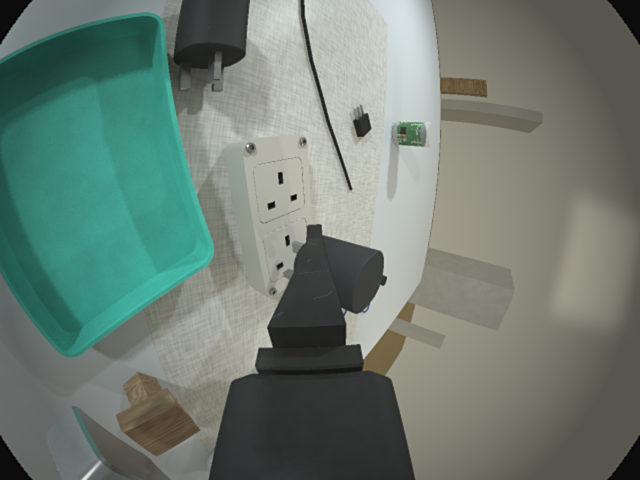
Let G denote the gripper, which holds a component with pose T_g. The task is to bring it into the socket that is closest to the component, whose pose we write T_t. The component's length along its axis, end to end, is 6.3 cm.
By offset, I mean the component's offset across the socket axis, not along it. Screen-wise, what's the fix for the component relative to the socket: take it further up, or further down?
Take it further up on the screen.
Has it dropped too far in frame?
Yes
